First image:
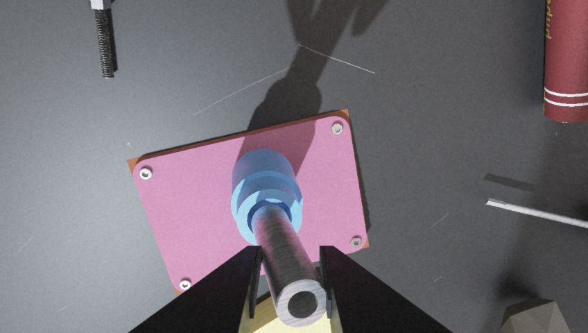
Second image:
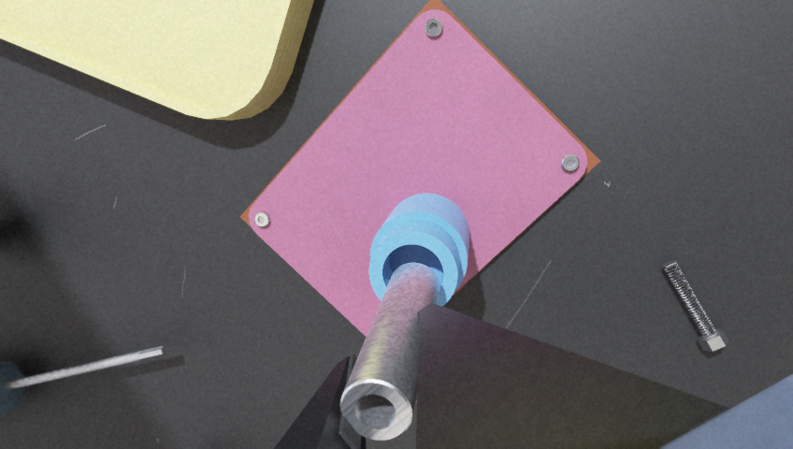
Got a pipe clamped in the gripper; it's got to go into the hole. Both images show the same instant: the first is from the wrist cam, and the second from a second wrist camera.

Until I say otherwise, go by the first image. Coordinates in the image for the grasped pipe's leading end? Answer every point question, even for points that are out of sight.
(269, 222)
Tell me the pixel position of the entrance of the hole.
(269, 219)
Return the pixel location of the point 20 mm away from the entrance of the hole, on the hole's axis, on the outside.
(275, 251)
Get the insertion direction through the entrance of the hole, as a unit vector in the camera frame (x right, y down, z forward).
[-0.12, -0.34, 0.93]
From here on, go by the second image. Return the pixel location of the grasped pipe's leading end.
(414, 285)
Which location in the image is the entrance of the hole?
(412, 274)
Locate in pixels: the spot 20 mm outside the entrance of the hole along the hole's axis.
(401, 305)
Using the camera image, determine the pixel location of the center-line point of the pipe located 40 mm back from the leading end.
(382, 390)
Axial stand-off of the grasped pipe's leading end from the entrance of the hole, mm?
5 mm
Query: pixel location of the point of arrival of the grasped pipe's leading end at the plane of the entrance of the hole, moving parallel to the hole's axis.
(417, 278)
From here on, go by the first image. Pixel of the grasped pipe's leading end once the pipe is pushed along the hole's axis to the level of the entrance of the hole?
(268, 215)
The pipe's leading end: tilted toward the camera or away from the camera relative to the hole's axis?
Away
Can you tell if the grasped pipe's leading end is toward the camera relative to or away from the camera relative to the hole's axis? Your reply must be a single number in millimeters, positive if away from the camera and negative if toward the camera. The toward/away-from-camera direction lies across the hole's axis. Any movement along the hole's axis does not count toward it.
-2
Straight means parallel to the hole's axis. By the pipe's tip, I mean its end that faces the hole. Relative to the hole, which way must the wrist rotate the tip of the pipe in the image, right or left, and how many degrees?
Right, 5 degrees
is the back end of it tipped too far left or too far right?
right
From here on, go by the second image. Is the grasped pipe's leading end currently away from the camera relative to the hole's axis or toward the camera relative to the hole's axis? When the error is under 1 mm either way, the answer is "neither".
neither
